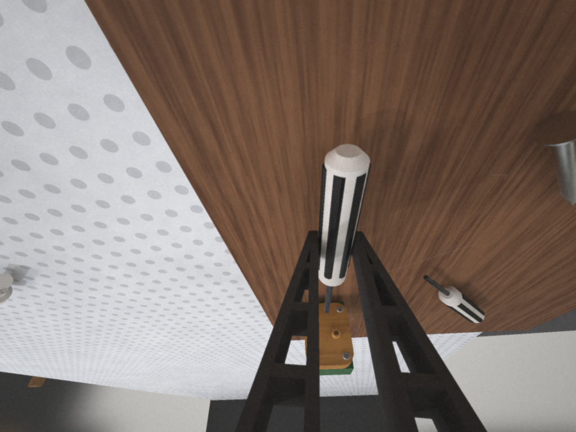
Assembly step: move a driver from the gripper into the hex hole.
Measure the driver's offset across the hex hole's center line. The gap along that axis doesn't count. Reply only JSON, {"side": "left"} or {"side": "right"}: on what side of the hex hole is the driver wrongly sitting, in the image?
{"side": "left"}
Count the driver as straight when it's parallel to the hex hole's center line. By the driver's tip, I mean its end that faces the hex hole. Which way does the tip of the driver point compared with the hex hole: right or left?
Left
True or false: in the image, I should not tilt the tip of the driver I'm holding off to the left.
True
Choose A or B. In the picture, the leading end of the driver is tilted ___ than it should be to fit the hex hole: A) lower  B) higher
A
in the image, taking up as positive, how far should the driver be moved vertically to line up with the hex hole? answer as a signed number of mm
-3 mm
